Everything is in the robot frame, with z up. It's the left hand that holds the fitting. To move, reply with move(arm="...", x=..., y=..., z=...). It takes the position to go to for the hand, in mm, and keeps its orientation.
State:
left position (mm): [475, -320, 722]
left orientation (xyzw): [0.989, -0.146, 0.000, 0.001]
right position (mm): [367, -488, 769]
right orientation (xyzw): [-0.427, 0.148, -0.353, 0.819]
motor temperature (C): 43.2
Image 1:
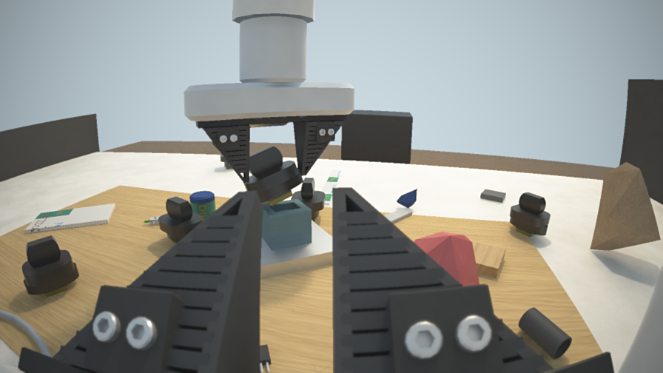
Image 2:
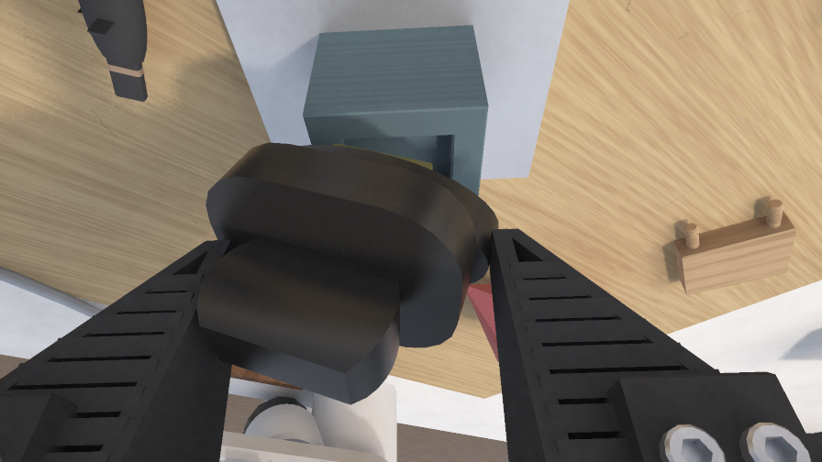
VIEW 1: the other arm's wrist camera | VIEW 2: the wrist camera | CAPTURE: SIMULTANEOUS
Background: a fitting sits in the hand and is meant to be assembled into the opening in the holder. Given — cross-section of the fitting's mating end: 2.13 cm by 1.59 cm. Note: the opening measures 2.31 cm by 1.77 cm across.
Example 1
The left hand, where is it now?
[475, -320, 722]

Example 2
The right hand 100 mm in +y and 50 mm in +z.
move(arm="right", x=367, y=-388, z=819)
